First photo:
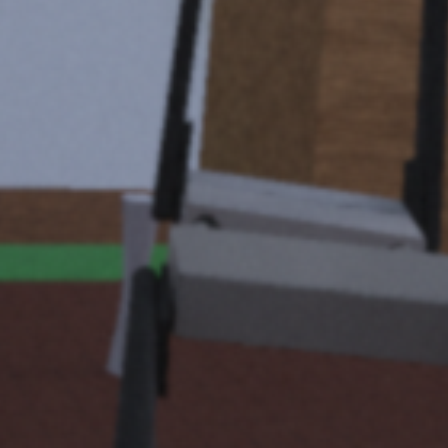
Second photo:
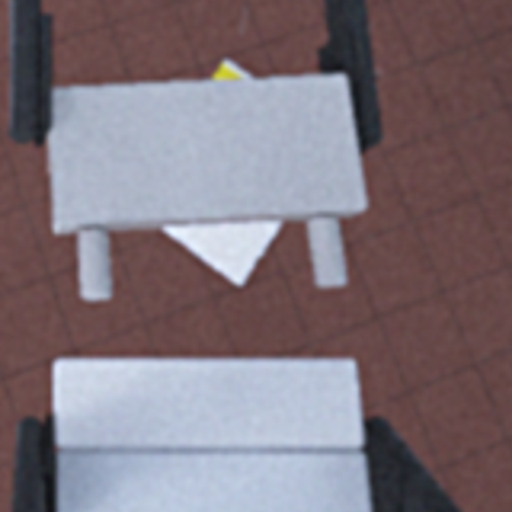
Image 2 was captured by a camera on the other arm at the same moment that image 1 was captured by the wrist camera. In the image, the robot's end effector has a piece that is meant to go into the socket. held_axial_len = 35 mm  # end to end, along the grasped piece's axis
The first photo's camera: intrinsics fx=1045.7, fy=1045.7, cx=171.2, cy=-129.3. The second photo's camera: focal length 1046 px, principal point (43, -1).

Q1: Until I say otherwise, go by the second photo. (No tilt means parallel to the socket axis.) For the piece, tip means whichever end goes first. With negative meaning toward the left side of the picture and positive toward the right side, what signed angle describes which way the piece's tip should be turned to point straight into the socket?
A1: -3°
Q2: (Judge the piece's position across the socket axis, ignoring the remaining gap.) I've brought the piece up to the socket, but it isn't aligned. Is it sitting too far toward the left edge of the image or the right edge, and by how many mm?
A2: The right edge, 2.8 mm
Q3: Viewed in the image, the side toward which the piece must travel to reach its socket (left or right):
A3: Left
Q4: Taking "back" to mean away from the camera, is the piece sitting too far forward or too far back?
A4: too far forward
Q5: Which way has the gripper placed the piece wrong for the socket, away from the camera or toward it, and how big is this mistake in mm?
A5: Toward the camera, 2.8 mm.
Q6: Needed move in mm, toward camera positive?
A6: -2.8 mm
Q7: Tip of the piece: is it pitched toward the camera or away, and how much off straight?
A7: Away, 3°
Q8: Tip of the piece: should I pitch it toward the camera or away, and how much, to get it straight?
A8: Toward, 3°
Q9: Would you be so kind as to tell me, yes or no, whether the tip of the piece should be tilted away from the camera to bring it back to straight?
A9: No
